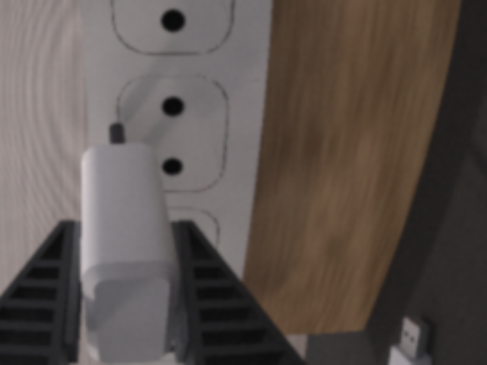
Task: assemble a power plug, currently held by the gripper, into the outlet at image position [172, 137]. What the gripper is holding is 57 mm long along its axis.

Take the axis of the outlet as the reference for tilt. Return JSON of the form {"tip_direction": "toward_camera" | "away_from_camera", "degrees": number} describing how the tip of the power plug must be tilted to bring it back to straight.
{"tip_direction": "away_from_camera", "degrees": 2}
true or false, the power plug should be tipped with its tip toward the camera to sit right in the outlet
false
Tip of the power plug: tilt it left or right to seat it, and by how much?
Right by 8°
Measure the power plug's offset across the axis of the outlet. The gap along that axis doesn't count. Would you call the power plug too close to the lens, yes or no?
No
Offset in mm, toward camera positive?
-7.2 mm
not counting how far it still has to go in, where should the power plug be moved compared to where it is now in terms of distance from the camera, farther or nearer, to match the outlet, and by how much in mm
nearer, 7.2 mm
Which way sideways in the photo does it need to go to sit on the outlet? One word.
right
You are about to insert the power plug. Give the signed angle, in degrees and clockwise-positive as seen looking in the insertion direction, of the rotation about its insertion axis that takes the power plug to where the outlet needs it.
-2°
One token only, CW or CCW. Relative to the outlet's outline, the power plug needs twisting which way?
CCW
